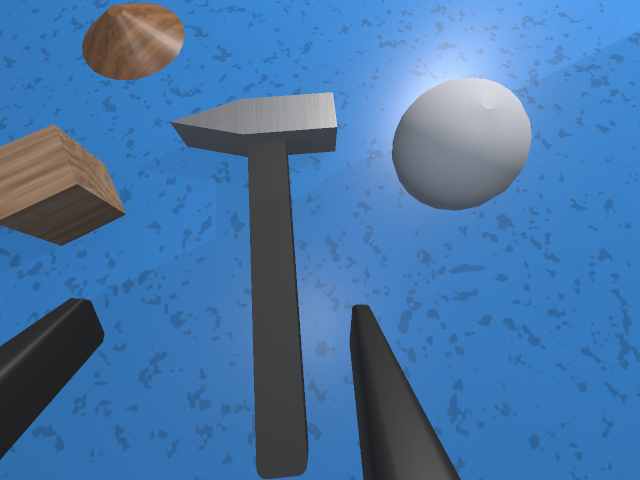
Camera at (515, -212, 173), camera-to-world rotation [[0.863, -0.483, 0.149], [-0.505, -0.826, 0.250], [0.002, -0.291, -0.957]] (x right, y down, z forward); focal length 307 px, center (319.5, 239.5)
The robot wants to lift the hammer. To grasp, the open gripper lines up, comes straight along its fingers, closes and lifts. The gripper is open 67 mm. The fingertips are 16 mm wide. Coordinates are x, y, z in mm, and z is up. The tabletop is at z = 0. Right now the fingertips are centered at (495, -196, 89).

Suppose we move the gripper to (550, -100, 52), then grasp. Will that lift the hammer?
No

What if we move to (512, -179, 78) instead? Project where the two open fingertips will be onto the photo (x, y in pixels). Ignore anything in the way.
(156, 243) and (363, 248)

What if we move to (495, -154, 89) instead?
(52, 193) and (276, 198)
